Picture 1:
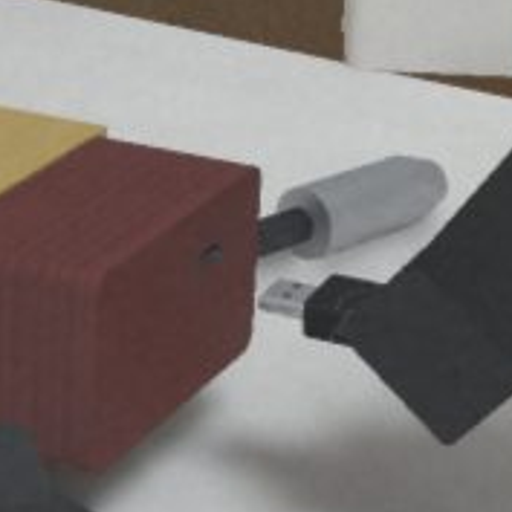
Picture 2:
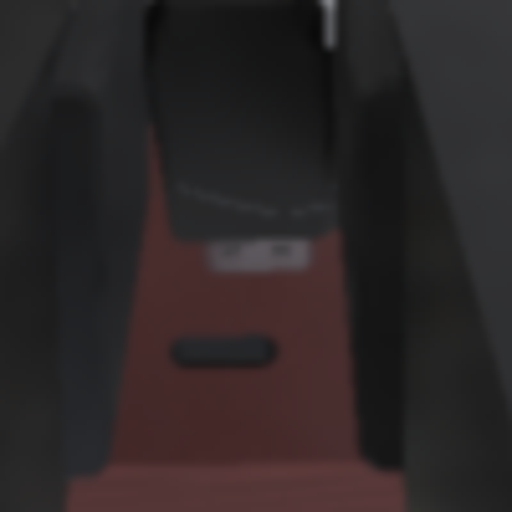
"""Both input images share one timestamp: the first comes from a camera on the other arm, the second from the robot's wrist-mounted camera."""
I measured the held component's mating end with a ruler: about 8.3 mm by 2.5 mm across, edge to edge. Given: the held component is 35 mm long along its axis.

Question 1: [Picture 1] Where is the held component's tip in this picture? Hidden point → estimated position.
[268, 294]
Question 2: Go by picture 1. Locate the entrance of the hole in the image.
[210, 255]
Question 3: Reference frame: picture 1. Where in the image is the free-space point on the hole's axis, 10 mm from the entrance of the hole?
[277, 269]
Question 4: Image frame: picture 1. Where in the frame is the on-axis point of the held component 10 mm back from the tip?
[338, 308]
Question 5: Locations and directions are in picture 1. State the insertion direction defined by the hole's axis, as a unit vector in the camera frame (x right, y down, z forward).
[-0.83, -0.19, 0.52]
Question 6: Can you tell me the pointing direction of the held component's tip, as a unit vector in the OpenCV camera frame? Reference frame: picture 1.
[-0.85, -0.18, 0.49]
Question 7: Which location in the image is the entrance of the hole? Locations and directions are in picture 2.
[223, 351]
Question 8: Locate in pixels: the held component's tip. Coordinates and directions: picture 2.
[258, 256]
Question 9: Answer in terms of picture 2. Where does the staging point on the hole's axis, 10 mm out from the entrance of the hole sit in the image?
[220, 289]
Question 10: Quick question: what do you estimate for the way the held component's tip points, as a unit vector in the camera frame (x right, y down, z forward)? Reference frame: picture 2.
[0.03, 0.68, 0.73]
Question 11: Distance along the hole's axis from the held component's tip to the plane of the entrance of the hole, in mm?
10.0 mm
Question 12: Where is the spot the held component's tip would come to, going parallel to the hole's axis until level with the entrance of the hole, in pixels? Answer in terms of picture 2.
[260, 319]
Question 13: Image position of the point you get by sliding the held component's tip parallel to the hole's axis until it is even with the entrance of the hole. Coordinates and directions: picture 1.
[201, 279]
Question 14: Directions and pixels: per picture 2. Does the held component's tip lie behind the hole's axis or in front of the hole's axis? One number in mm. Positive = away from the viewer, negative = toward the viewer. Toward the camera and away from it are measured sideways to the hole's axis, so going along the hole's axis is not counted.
2.4
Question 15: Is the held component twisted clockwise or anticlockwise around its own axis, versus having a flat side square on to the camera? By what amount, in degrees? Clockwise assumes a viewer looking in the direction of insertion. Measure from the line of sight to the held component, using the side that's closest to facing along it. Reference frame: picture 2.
clockwise, 5°
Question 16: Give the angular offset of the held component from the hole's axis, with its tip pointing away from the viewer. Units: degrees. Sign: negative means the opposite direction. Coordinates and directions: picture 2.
-1
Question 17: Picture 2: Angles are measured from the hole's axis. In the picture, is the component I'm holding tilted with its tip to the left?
No
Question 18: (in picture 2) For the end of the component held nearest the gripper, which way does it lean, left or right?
left
